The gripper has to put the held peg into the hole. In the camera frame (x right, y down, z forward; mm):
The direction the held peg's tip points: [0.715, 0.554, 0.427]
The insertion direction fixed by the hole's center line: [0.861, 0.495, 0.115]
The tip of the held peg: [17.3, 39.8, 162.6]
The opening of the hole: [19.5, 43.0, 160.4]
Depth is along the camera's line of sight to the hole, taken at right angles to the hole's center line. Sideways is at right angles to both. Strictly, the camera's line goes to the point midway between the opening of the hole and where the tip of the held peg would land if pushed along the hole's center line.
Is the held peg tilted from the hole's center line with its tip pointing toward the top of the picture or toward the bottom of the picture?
down
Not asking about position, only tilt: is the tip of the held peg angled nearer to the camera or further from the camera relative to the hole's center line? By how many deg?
further, 20°
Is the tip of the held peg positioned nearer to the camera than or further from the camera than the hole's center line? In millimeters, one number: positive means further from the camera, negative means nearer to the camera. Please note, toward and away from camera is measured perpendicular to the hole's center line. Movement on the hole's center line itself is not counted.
2.3
